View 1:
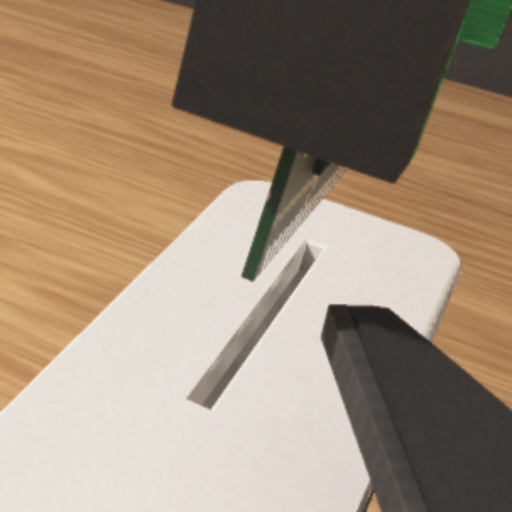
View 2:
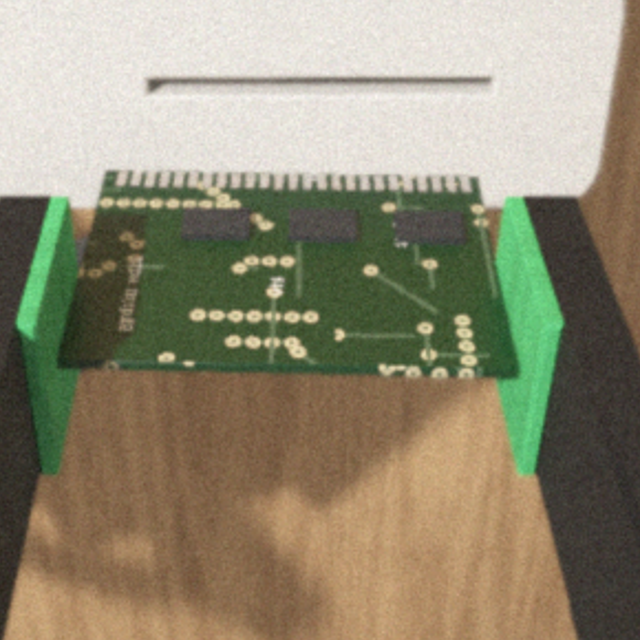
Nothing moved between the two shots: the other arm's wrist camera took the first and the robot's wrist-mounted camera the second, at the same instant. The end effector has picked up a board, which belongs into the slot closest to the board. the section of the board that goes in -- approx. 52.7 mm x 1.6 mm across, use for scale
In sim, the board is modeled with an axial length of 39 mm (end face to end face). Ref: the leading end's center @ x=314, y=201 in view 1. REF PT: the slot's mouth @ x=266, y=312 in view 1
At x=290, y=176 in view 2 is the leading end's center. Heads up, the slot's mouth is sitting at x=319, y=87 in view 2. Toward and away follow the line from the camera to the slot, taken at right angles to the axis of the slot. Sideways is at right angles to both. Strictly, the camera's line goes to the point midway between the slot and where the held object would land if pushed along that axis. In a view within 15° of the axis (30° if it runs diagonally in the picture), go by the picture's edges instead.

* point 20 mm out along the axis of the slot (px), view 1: x=300, y=196
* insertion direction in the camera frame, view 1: [-0.12, 0.85, 0.51]
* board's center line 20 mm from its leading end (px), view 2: x=288, y=266
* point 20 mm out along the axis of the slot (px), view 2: x=320, y=153
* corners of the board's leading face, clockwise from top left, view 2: x=110, y=169, x=473, y=175, x=472, y=184, x=111, y=178
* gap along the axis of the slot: 21.9 mm
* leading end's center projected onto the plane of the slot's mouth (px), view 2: x=292, y=102
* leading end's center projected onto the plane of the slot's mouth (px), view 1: x=274, y=331
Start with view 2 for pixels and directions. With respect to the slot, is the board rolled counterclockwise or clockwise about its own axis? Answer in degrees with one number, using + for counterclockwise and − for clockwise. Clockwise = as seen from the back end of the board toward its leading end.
-1
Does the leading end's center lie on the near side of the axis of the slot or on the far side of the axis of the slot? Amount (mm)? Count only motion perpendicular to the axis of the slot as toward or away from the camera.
far side, 2.7 mm
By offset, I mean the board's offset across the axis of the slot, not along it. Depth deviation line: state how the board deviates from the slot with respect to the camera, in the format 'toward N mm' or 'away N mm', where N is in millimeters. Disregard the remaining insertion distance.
away 2.7 mm
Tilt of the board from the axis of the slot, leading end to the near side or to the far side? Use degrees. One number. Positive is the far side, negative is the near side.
-2
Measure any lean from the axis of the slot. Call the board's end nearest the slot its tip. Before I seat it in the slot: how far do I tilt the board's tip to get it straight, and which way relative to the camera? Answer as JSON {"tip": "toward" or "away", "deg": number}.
{"tip": "away", "deg": 2}
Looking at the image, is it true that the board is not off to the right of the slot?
Yes
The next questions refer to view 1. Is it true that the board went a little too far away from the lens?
No
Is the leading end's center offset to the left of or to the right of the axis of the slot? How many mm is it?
right, 1.9 mm
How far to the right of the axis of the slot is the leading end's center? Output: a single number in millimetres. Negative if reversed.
1.9
